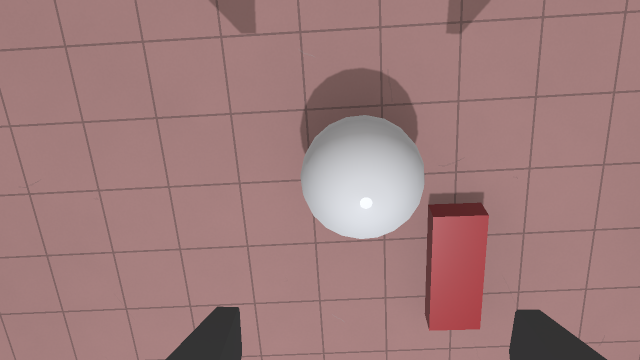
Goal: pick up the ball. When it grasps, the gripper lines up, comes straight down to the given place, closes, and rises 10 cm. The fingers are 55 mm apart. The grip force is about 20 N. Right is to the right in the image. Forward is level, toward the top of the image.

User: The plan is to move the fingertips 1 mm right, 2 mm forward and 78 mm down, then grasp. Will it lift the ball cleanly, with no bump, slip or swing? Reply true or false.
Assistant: true

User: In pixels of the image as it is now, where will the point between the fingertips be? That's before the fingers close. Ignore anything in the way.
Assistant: (361, 176)

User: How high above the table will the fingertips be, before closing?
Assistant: 23 mm

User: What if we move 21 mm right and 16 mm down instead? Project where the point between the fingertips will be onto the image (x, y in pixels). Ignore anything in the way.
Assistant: (461, 284)

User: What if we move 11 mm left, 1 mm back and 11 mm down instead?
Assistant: (320, 300)

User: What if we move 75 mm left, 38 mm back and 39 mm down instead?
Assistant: (108, 351)

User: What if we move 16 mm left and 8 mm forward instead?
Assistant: (296, 297)

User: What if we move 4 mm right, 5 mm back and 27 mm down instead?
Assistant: (381, 279)
